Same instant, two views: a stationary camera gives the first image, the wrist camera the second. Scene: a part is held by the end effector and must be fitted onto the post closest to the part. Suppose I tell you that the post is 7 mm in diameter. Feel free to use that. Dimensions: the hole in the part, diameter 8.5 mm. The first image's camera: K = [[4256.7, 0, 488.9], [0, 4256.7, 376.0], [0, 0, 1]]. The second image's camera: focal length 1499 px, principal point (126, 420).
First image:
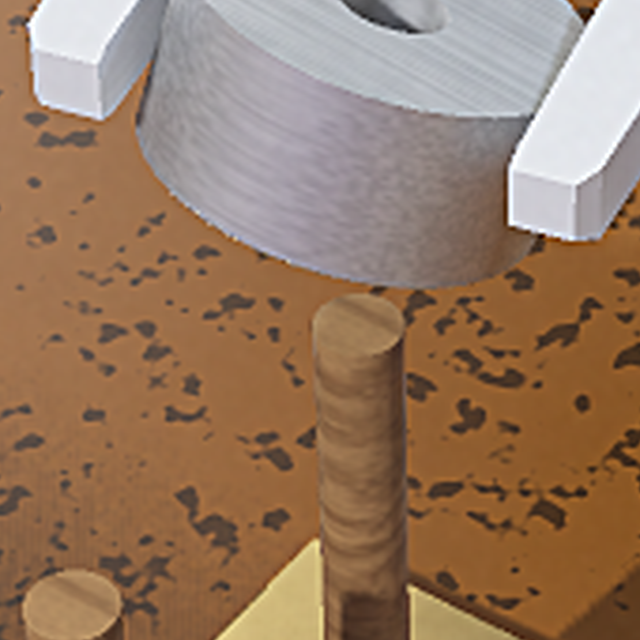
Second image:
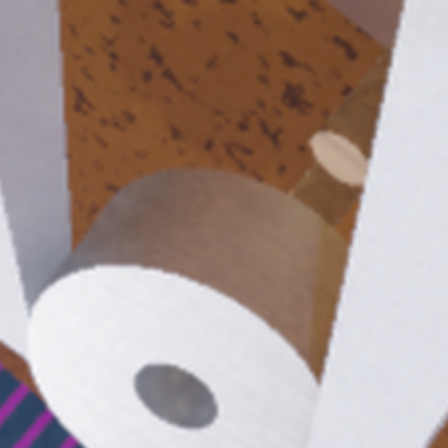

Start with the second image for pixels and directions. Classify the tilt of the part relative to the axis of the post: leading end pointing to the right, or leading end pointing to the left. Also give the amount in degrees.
7 degrees left

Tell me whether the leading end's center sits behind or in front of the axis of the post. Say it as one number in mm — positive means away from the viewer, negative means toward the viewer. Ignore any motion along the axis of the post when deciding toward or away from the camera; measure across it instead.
+2.6

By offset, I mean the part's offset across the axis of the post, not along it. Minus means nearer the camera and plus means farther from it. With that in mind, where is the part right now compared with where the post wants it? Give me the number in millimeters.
+2.6 mm

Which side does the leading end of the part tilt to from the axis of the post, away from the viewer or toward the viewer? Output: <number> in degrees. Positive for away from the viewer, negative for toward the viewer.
+19

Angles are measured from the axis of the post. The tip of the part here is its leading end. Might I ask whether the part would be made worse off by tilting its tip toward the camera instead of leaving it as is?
No

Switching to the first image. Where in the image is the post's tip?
(358, 324)

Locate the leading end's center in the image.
(337, 173)

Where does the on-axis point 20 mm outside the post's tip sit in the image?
(353, 123)

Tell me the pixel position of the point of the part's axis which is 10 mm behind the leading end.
(375, 56)

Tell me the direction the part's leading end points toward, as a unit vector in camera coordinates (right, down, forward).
[-0.29, 0.82, 0.50]

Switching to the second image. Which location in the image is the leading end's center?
(235, 294)

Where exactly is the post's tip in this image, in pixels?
(341, 158)

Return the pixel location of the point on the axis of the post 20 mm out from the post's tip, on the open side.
(221, 303)

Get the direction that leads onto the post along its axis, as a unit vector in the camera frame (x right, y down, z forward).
[0.61, -0.74, 0.29]

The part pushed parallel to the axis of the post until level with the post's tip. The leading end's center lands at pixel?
(336, 172)

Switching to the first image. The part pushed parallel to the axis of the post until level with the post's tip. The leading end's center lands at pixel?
(342, 346)

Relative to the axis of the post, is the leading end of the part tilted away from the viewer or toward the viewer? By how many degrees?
11 degrees toward

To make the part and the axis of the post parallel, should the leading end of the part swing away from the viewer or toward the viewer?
Away
